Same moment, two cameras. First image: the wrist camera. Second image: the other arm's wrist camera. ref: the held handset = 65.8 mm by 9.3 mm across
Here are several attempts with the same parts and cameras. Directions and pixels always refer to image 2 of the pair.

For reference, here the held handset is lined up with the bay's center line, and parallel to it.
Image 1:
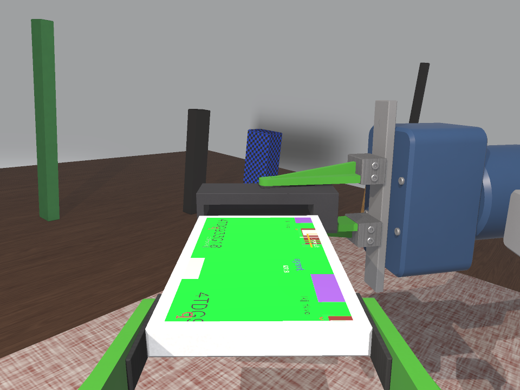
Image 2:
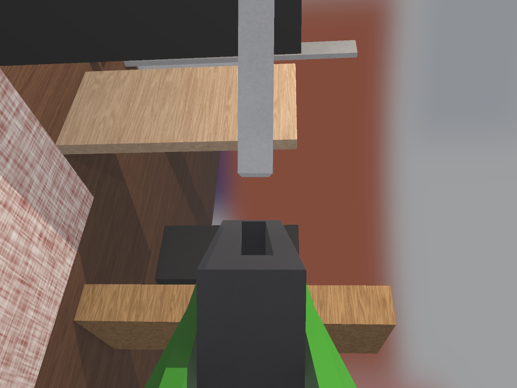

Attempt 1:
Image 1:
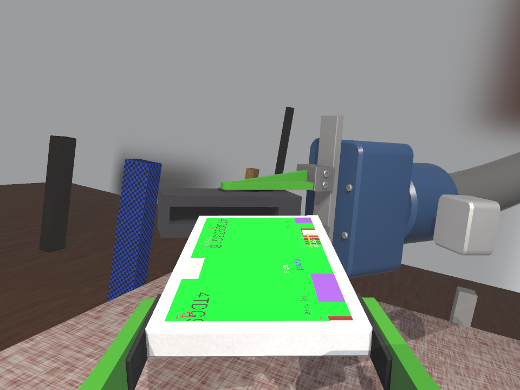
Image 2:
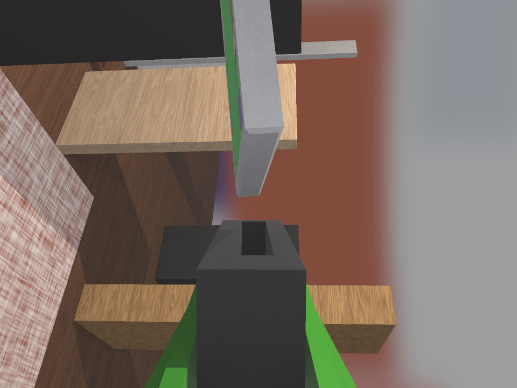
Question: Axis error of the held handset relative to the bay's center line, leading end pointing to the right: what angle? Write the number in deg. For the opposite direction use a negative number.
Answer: 6
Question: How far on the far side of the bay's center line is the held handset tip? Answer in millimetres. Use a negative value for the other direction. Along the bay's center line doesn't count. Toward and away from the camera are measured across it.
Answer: -13.4
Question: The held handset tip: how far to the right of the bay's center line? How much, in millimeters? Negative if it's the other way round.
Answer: 0.1
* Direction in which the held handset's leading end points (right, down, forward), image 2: [0.09, 0.97, -0.24]

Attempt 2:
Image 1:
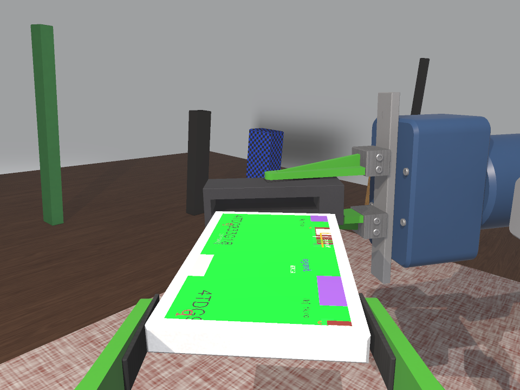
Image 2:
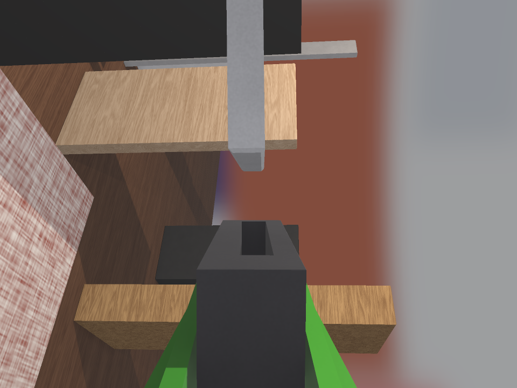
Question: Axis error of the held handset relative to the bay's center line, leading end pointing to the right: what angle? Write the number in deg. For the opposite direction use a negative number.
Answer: 1
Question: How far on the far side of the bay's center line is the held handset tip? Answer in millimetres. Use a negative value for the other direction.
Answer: -4.9
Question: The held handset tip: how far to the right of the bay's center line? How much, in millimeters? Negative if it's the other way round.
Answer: -1.4
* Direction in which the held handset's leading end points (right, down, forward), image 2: [0.01, 1.00, -0.02]

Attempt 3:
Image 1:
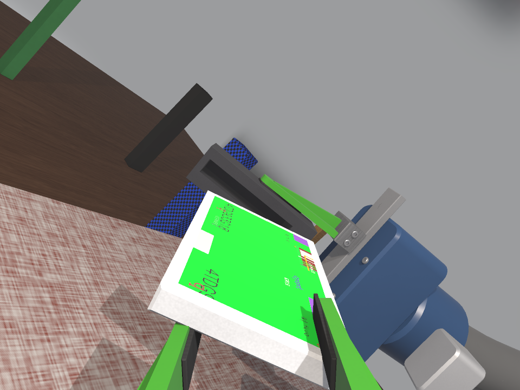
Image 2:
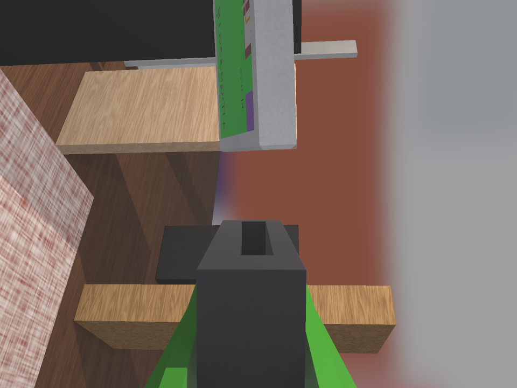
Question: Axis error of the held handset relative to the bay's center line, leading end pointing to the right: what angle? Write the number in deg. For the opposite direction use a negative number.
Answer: 3
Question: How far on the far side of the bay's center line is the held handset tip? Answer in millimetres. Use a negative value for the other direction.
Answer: -10.2
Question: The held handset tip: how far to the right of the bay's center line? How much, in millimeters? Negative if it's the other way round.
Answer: -1.8
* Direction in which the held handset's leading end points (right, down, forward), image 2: [0.04, 0.99, 0.10]

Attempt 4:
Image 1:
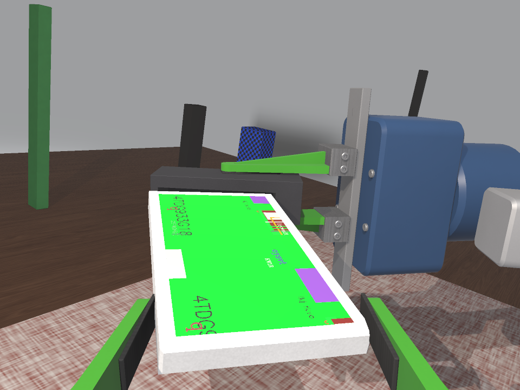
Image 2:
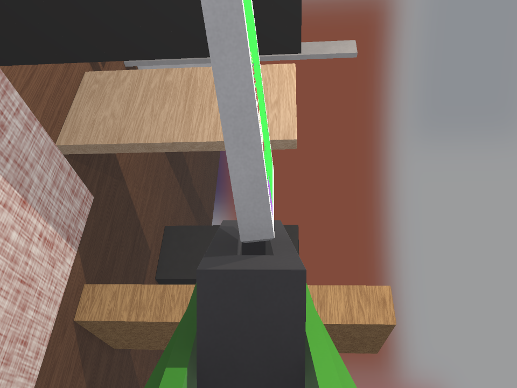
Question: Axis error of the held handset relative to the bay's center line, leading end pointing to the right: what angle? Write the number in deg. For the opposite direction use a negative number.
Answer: 8
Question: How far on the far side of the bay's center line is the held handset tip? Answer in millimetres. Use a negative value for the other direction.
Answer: 1.9
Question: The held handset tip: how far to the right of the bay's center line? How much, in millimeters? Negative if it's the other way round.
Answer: 2.4
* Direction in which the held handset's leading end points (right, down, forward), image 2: [0.13, 0.93, 0.33]

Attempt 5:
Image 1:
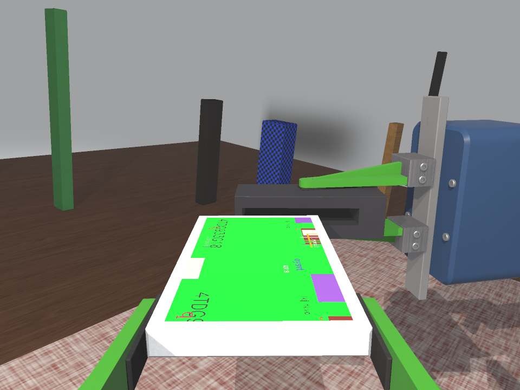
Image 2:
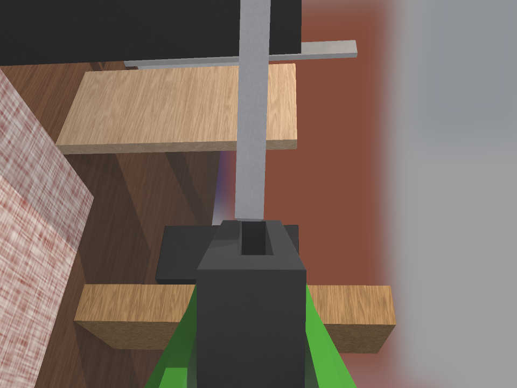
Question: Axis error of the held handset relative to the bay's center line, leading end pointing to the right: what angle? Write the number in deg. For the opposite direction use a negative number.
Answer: -1
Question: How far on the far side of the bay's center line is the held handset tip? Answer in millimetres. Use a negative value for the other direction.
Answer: 23.7
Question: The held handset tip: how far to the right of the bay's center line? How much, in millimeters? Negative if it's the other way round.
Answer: -1.7
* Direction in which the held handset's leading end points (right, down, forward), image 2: [-0.03, 1.00, 0.09]
